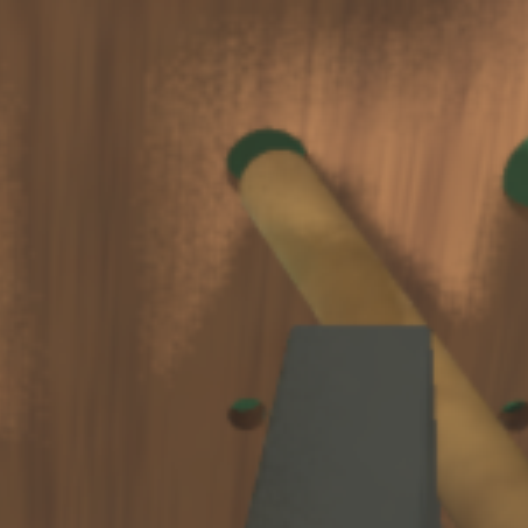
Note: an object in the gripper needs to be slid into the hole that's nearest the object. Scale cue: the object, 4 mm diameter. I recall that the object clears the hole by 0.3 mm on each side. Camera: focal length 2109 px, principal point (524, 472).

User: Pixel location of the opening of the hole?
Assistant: (267, 166)

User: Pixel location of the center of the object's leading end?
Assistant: (276, 185)

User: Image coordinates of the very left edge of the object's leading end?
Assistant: (239, 196)

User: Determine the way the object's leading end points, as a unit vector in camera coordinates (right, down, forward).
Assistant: [-0.40, -0.54, 0.74]

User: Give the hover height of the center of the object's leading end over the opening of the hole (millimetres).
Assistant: 6.2 mm

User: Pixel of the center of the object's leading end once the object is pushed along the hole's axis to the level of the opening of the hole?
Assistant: (264, 129)

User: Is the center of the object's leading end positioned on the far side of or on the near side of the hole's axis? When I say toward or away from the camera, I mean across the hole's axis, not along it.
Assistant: near side

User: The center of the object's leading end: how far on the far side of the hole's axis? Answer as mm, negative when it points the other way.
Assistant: -2.2

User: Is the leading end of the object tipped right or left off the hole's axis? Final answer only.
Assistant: left

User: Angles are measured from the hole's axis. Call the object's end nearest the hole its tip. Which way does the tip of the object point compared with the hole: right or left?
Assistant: Left
